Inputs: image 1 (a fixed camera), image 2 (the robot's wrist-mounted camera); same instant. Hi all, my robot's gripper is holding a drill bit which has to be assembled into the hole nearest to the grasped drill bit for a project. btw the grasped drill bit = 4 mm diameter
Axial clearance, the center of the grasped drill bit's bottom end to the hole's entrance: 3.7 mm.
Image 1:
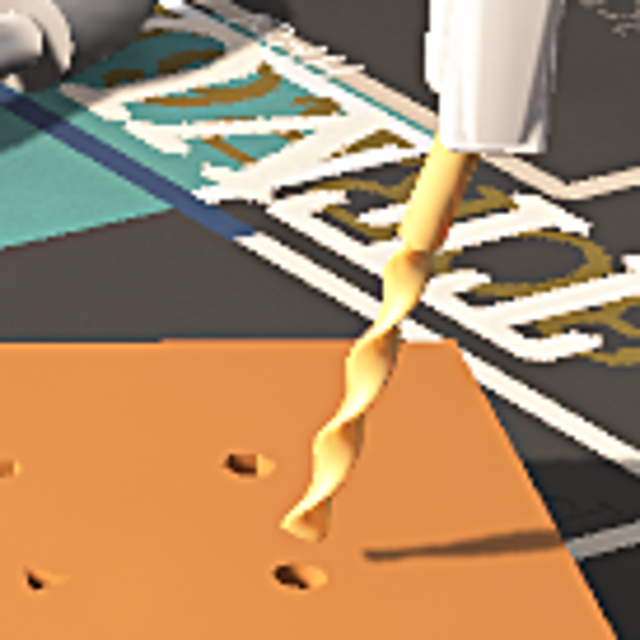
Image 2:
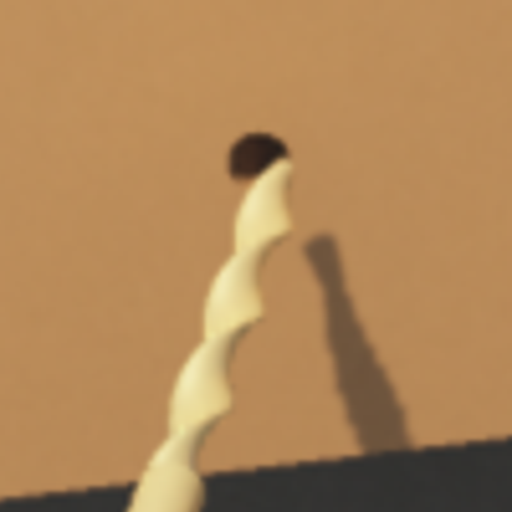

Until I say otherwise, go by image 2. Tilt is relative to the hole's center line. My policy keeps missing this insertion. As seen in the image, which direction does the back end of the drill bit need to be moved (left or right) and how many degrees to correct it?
Right, 16 degrees
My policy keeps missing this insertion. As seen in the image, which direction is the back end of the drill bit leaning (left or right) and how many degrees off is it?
Left, 16 degrees
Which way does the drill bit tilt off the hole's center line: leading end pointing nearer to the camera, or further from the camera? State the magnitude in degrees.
9° nearer
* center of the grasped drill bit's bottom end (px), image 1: [303, 531]
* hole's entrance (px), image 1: [300, 576]
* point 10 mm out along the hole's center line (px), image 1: [310, 473]
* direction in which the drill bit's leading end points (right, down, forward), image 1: [-0.22, 0.74, 0.64]
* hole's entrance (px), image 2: [258, 161]
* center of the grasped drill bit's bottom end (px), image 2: [280, 182]
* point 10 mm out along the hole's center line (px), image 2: [266, 218]
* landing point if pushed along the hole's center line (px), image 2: [277, 162]
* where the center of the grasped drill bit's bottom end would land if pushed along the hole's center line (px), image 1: [300, 569]
